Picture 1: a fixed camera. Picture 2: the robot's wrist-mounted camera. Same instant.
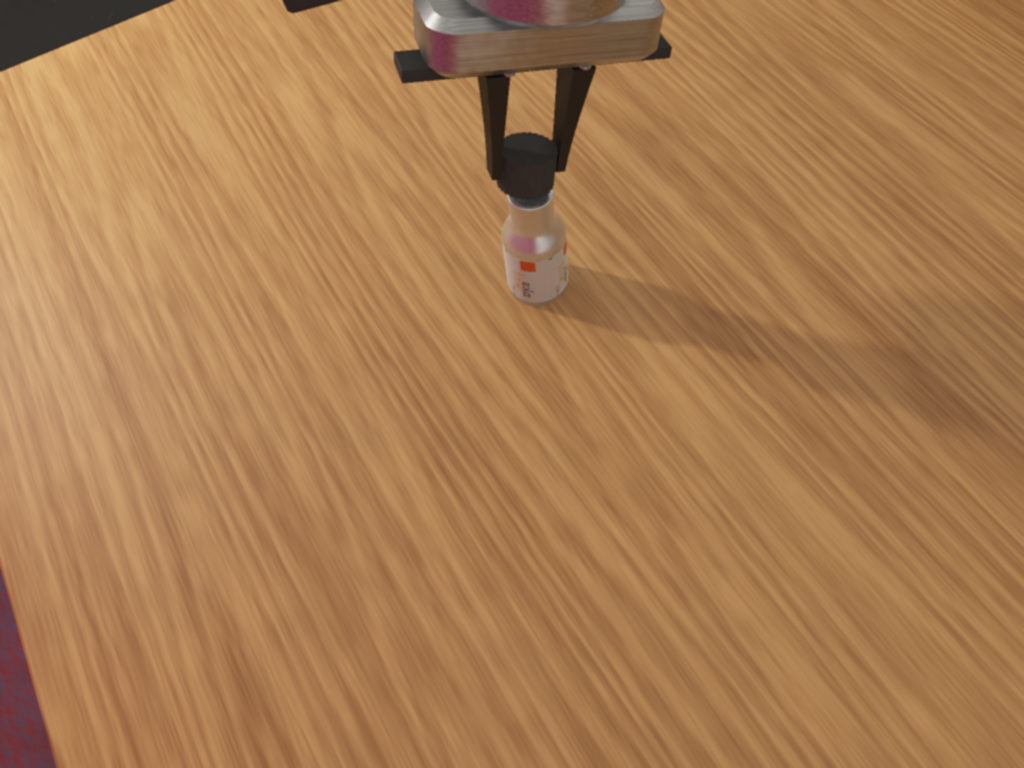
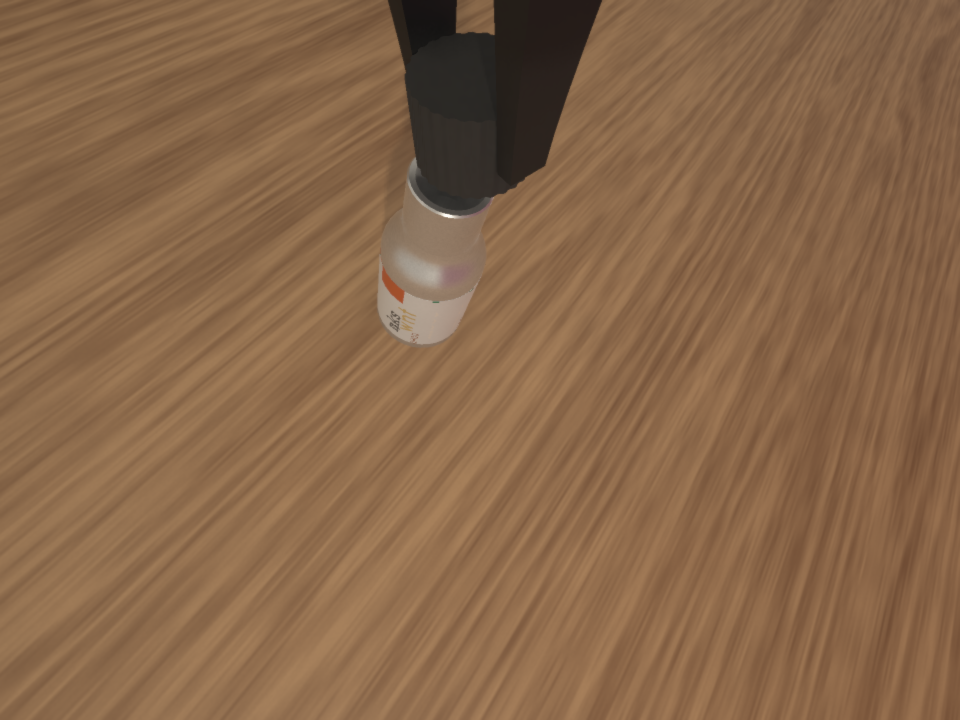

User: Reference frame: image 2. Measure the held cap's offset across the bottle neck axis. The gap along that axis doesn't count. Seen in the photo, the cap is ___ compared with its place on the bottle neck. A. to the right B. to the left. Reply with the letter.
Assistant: A
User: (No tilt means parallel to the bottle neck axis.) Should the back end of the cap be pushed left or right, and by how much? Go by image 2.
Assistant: Right, 13°
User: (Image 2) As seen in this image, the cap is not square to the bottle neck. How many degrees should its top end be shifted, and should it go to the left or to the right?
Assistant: 13 degrees, to the right
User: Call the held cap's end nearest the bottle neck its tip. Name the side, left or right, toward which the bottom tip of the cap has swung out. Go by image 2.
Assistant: right
